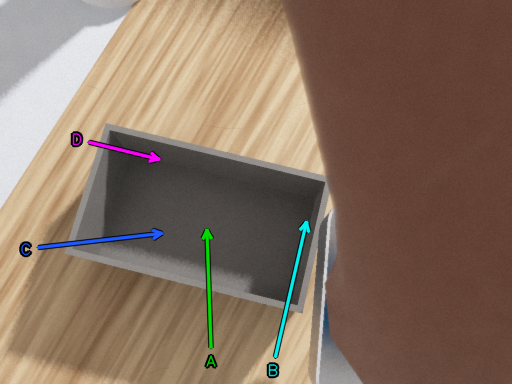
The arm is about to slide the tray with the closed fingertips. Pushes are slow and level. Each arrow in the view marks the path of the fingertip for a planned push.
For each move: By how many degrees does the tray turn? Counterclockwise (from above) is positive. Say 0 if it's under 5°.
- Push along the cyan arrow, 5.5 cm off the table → 32
